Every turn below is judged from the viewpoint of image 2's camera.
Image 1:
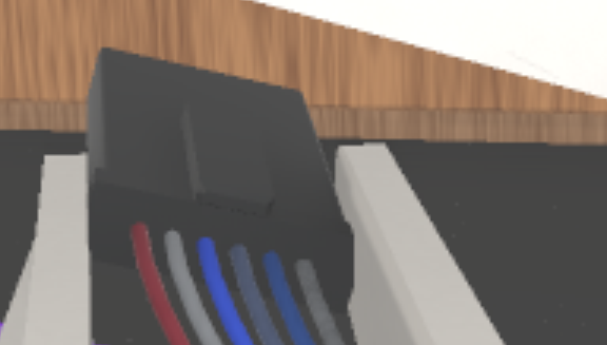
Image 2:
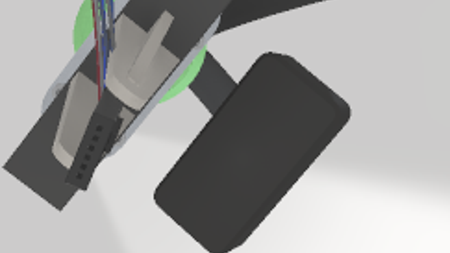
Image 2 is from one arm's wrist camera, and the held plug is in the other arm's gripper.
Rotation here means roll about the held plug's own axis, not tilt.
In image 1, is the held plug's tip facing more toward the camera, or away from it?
Away

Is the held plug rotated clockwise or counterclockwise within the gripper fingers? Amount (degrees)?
Counterclockwise, 15°

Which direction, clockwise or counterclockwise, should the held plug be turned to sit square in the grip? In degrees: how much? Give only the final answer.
Clockwise, 15°
